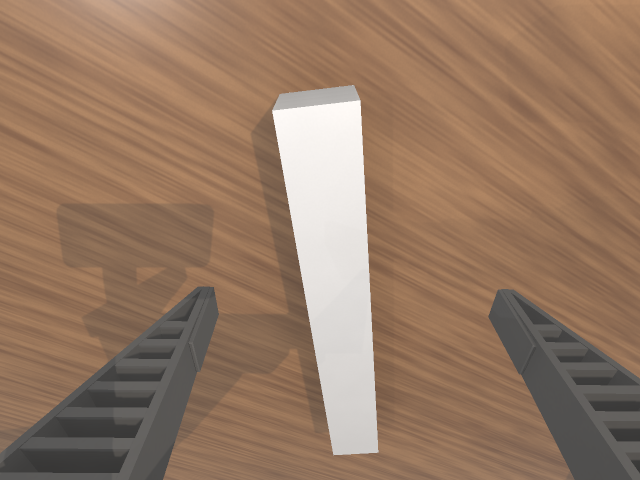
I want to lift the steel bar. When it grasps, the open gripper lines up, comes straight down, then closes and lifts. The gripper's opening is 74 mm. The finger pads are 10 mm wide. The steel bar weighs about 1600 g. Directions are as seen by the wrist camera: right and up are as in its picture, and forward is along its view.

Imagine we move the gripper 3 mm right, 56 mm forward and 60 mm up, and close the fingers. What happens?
It swings in the fingers, since they grip too far from its center of mass.
